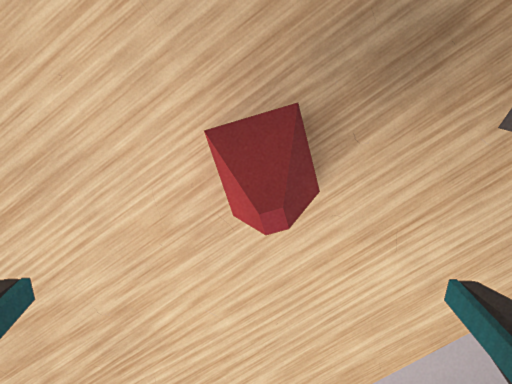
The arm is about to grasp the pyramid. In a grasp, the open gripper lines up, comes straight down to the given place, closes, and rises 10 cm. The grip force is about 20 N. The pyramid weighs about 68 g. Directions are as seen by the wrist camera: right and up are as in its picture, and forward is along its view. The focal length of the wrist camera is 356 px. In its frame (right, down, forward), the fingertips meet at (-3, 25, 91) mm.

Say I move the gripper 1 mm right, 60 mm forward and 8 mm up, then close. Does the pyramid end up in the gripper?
No

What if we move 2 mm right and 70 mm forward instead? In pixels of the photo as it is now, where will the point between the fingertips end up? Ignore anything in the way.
(252, 246)

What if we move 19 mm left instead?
(170, 288)
